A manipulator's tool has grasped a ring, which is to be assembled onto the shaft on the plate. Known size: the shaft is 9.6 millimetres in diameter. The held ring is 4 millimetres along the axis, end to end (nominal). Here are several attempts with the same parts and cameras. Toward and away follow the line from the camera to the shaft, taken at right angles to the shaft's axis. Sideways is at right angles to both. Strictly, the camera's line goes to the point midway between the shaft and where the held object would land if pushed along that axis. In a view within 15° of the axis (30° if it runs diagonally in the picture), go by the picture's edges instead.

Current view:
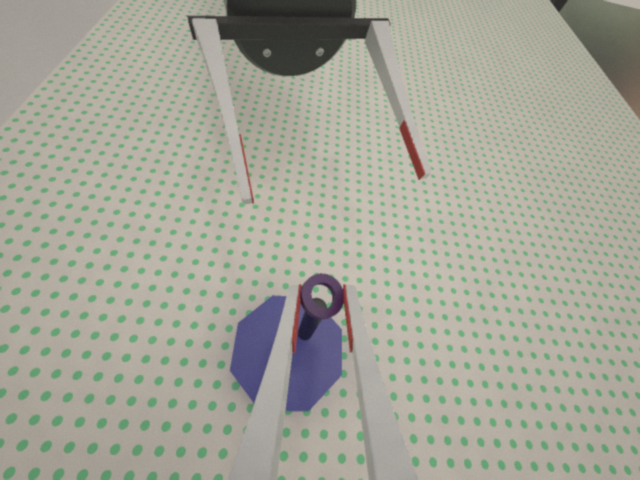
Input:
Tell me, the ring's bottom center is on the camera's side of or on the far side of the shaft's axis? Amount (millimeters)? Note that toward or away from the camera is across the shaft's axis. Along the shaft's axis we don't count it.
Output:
Far side, 1.7 mm

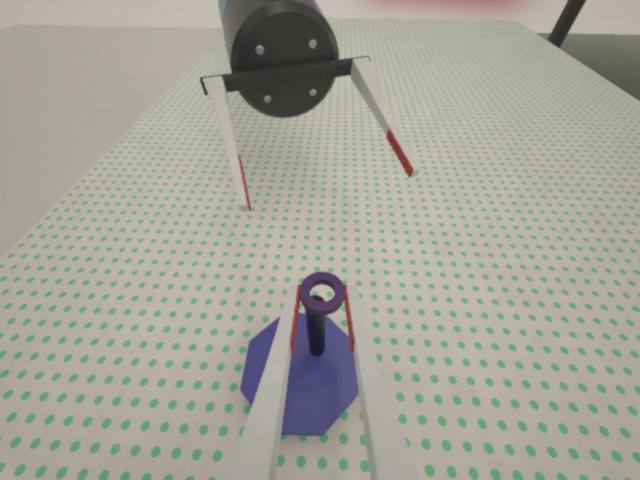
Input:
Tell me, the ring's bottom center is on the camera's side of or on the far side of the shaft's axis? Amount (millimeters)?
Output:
Camera's side, 0.4 mm

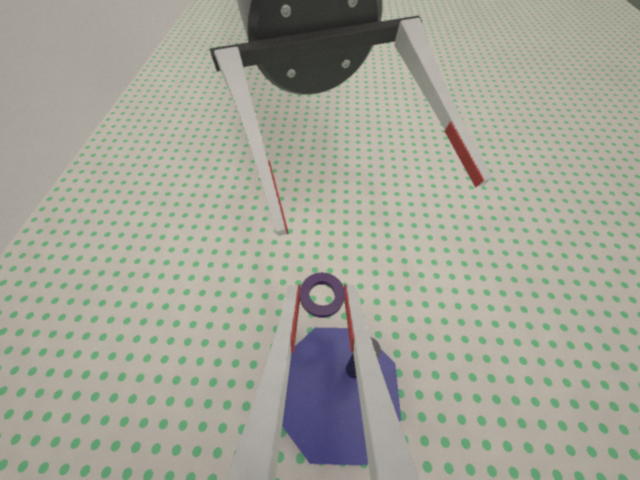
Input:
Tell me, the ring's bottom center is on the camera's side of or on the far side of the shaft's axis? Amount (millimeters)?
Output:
Far side, 15.7 mm

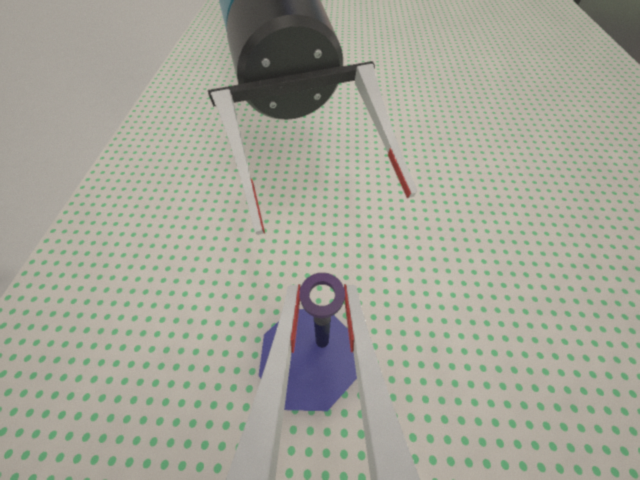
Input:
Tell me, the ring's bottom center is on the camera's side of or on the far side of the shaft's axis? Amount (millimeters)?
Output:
Camera's side, 1.6 mm

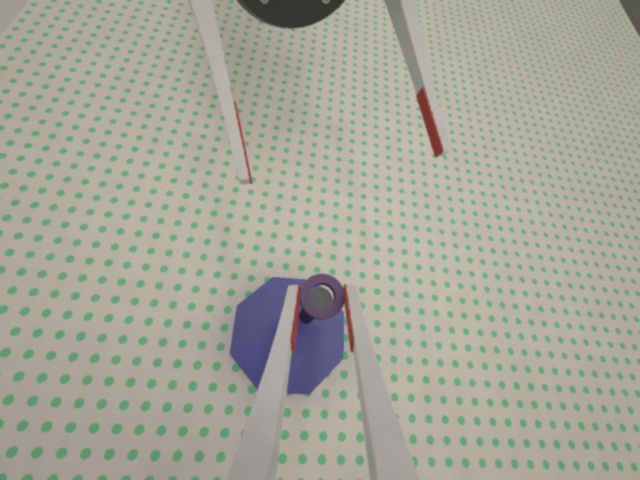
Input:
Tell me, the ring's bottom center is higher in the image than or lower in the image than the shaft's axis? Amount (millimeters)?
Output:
Higher, 0.3 mm

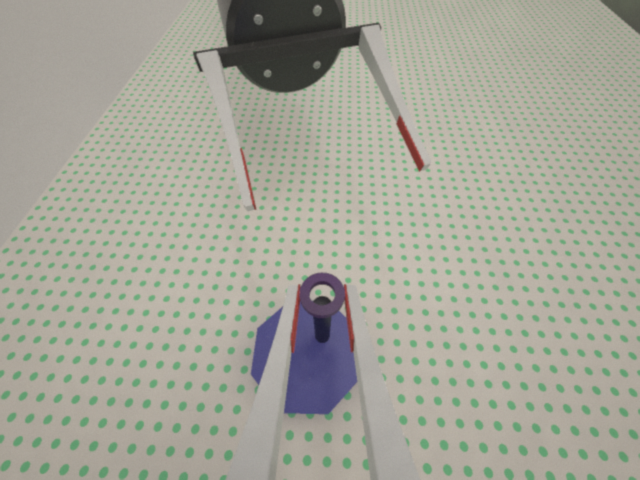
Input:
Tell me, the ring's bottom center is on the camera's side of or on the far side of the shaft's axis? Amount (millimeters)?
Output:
0.0 mm
